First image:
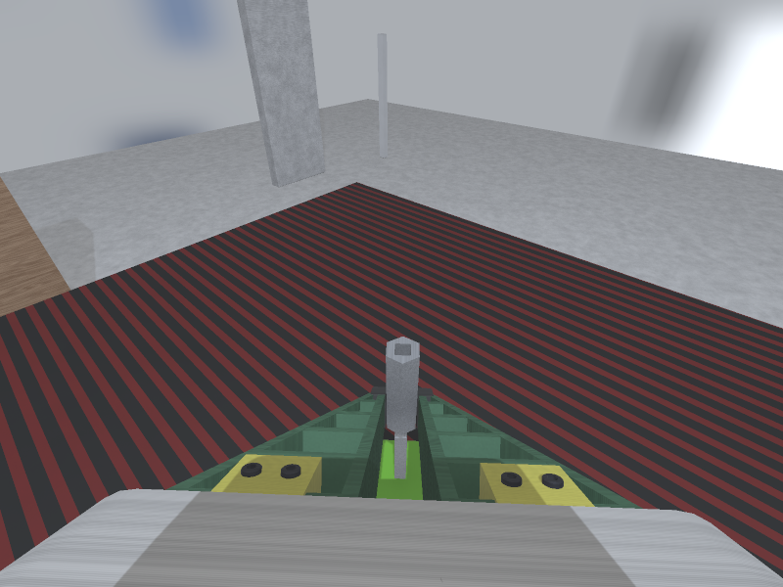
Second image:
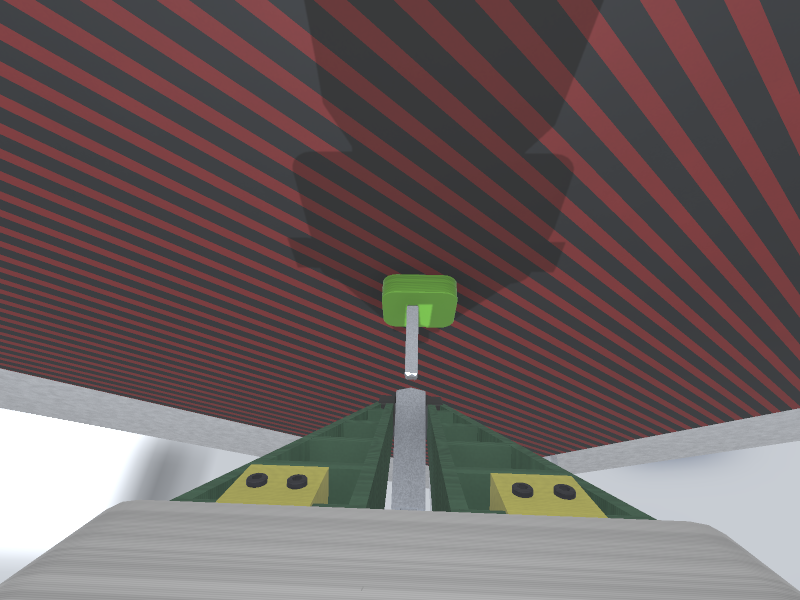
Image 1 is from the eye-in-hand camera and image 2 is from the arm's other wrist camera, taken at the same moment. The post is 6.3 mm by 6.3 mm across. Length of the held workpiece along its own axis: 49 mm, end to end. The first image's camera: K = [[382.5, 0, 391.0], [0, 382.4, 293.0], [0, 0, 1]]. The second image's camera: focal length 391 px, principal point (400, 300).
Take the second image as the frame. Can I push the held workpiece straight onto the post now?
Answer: Yes. It's lined up and straight, so push it straight on.
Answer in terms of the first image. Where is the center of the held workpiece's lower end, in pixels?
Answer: (401, 421)
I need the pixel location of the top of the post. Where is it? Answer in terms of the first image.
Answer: (401, 431)
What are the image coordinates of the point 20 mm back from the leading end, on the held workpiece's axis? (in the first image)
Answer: (401, 395)
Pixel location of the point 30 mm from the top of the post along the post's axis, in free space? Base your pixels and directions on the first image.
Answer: (401, 392)
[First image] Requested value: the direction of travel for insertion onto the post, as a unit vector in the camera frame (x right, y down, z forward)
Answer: [0.00, 0.80, 0.60]
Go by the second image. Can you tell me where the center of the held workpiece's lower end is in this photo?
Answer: (410, 393)
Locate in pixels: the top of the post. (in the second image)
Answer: (411, 378)
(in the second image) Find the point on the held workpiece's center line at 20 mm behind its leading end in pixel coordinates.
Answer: (409, 436)
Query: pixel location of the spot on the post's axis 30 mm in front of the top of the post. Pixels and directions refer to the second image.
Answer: (409, 441)
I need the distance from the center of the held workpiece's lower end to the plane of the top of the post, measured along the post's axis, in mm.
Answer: 7.9
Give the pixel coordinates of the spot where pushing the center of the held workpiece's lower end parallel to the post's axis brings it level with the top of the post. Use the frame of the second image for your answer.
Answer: (411, 378)
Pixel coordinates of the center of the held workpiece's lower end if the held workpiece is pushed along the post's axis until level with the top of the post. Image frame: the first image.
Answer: (401, 431)
